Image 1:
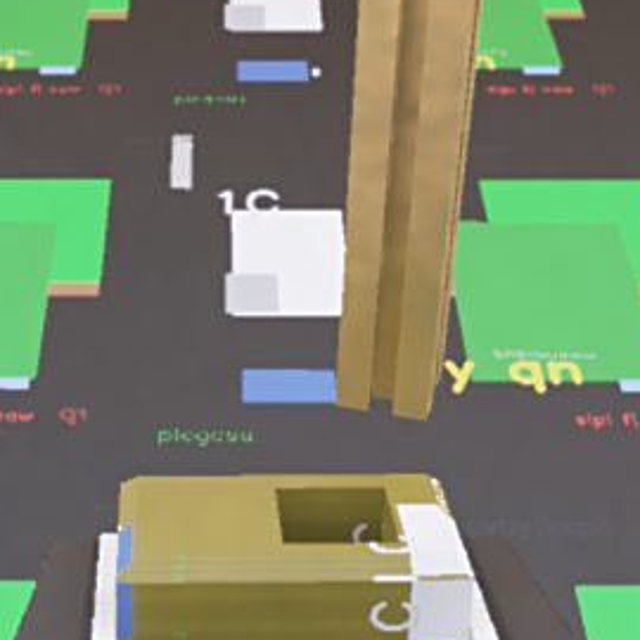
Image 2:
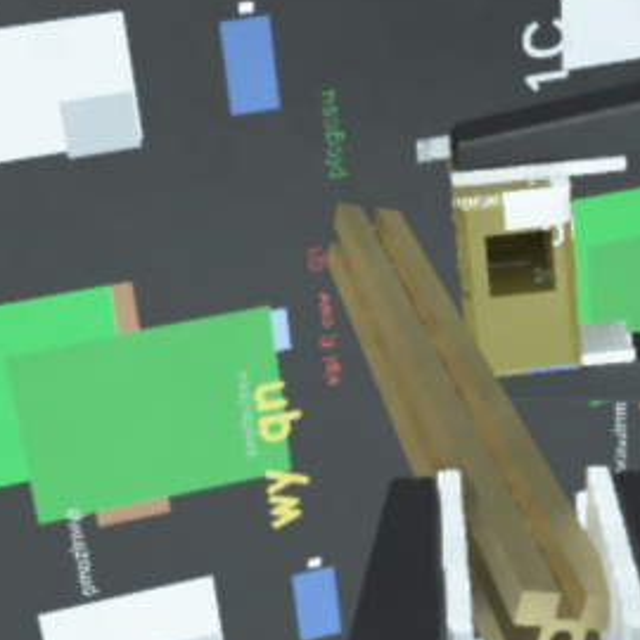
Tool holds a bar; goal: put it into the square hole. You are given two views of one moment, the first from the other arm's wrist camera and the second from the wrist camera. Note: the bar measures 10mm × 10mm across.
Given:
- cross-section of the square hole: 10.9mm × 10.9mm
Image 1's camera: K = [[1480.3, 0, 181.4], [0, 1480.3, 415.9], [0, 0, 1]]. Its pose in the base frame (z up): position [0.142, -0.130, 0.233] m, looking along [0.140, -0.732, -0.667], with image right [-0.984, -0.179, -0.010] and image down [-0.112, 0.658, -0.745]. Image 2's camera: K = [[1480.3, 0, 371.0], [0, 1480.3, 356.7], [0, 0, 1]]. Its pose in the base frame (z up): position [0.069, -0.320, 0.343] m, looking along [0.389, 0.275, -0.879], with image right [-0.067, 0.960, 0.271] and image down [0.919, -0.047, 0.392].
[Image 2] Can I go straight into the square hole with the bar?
No. Tilt the bar's tail end 10 degrees left, pivoting on its tip. Roll it 18 degrees counterclockwise, as seen from its tail end. Shift the bar 25.0 mm right and 8.1 mm to the far side. Then slide it straight in.
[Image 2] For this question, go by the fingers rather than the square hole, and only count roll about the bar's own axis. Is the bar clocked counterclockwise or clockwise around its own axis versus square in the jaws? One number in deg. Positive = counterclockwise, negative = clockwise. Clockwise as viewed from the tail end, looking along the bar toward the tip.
-14
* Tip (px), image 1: (389, 387)
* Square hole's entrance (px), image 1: (335, 514)
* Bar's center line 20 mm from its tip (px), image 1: (403, 227)
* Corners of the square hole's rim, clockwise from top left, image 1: (274, 487), (384, 487), (400, 543), (282, 544)
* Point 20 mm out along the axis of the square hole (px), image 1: (344, 320)
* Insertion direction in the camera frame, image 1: [0.00, 0.90, 0.43]
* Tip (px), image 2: (362, 236)
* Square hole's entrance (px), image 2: (520, 263)
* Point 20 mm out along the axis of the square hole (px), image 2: (531, 313)
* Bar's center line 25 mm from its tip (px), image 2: (391, 294)
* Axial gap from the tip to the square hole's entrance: 2.0 mm
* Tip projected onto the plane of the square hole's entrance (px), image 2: (362, 231)
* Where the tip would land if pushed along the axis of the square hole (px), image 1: (388, 403)
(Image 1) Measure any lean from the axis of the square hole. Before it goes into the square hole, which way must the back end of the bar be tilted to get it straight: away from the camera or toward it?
The back end must be tilted 10° away from the camera.
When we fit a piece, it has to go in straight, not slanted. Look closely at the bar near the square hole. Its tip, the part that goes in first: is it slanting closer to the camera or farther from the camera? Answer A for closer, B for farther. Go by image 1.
B
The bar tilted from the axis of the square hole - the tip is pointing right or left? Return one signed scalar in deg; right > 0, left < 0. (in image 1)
-1
